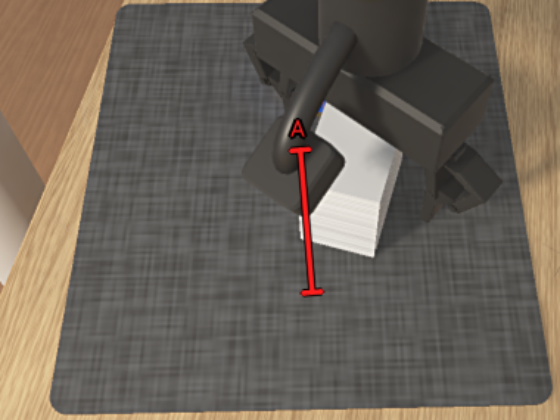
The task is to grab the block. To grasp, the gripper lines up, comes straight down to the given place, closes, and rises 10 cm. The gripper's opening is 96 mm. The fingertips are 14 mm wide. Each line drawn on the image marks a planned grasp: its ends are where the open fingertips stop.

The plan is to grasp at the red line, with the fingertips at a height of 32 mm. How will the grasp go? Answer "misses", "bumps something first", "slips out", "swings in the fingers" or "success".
slips out
